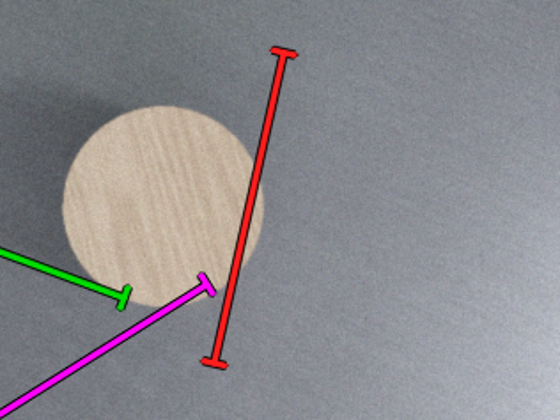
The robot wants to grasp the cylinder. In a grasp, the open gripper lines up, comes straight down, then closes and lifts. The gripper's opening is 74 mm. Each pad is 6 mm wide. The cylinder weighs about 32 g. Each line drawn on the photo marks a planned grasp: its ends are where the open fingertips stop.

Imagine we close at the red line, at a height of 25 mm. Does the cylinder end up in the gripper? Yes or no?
No
